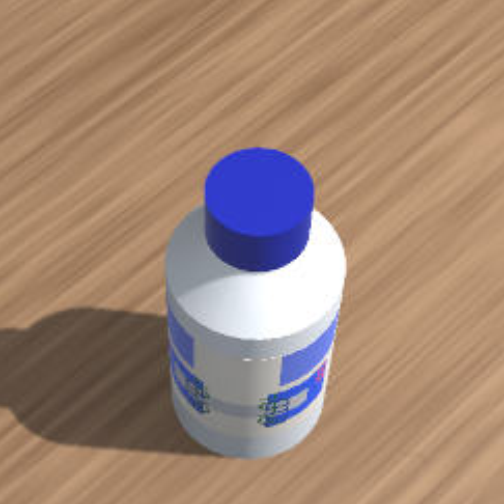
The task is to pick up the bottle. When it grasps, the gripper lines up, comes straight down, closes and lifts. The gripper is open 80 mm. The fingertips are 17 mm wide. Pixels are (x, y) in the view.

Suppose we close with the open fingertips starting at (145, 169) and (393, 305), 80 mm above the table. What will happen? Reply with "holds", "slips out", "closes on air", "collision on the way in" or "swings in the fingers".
holds
